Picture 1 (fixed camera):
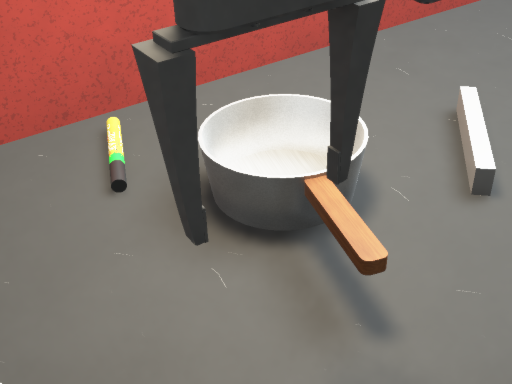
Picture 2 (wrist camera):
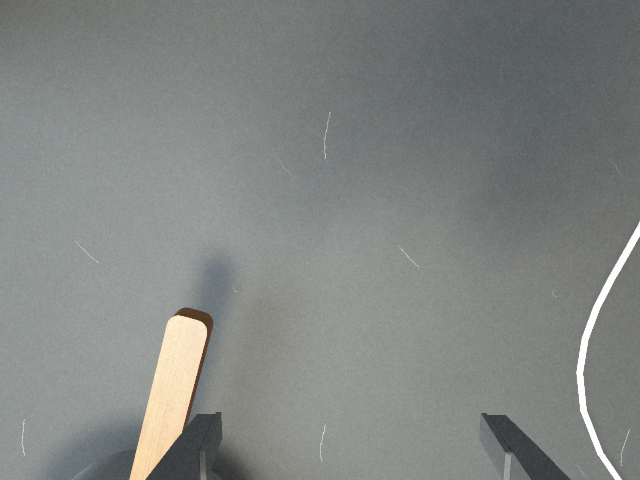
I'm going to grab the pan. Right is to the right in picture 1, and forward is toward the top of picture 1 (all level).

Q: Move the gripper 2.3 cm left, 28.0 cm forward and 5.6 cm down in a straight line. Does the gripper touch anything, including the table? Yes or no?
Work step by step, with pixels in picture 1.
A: Path of the gripper's tip: [271, 208] to [244, 94]
Height above the table: 13.4 cm to 7.8 cm
Nothing is in the way.
Answer: No
